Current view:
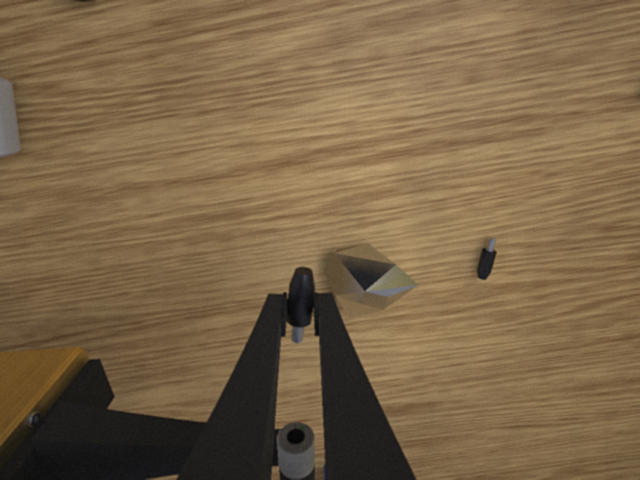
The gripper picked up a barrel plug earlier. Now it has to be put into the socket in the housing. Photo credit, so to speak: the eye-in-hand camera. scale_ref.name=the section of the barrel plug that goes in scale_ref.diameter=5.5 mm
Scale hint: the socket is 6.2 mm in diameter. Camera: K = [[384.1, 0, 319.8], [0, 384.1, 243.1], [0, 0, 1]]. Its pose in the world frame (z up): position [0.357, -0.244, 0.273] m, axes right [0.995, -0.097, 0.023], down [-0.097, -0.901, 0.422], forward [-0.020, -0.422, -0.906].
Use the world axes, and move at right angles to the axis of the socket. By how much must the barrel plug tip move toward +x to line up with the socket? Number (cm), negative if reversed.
0.14
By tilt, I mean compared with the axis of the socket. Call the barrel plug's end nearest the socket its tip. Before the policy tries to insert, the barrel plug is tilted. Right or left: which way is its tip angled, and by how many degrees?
Left, 6 degrees
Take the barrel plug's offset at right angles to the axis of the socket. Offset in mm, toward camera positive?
-49.1 mm
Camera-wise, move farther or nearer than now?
Nearer
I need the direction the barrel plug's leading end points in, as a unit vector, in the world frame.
[-0.20, -0.98, 0.02]
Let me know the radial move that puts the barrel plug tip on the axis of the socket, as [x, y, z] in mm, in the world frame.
[1.4, 0.9, 49.1]
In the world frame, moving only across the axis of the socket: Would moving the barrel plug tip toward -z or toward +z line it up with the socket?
+z
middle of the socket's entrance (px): [295, 436]
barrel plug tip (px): [296, 340]
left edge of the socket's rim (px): [286, 437]
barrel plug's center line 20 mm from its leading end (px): [300, 302]
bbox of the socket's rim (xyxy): [286, 428, 305, 444]
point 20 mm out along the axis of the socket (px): [293, 389]
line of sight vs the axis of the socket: 40 deg
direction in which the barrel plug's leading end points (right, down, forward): [-0.11, 0.91, 0.40]
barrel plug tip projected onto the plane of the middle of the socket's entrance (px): [296, 341]
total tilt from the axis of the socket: 6 deg
